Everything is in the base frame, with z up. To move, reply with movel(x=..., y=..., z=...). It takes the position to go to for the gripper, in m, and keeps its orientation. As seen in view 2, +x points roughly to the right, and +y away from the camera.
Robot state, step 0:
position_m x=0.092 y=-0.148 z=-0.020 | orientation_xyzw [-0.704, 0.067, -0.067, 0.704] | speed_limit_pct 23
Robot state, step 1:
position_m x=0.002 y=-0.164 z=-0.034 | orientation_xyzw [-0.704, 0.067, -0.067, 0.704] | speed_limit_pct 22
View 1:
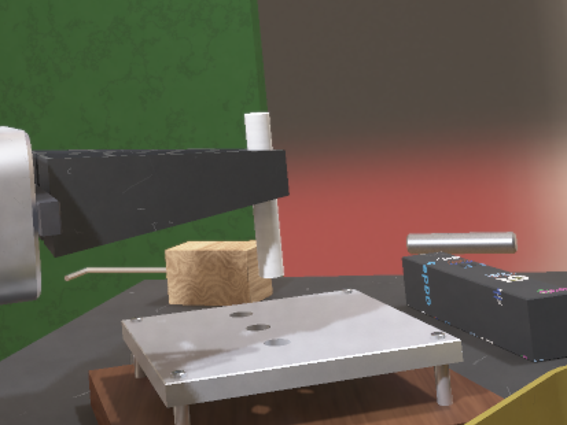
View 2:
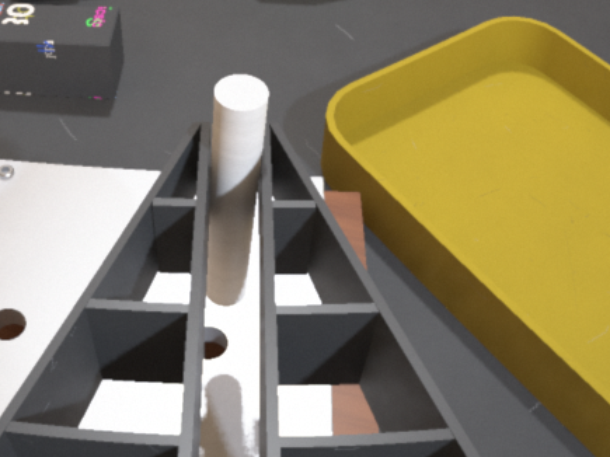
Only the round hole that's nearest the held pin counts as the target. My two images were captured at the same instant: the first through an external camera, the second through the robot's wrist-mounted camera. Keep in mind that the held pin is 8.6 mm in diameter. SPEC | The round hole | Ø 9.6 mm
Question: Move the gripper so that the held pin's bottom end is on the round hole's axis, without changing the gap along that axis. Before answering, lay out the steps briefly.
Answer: Now at x=0.002 y=-0.164 z=-0.034
Move by x=-0.004 y=0.002 z=0.000
x: 0.002 - 0.004 = -0.002
y: -0.164 + 0.002 = -0.162
z: -0.034 + 0.000 = -0.034
=> movel(x=-0.002, y=-0.162, z=-0.034)
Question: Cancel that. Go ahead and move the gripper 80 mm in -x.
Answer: movel(x=-0.078, y=-0.164, z=-0.034)
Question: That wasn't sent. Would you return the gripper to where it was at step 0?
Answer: movel(x=0.092, y=-0.148, z=-0.020)
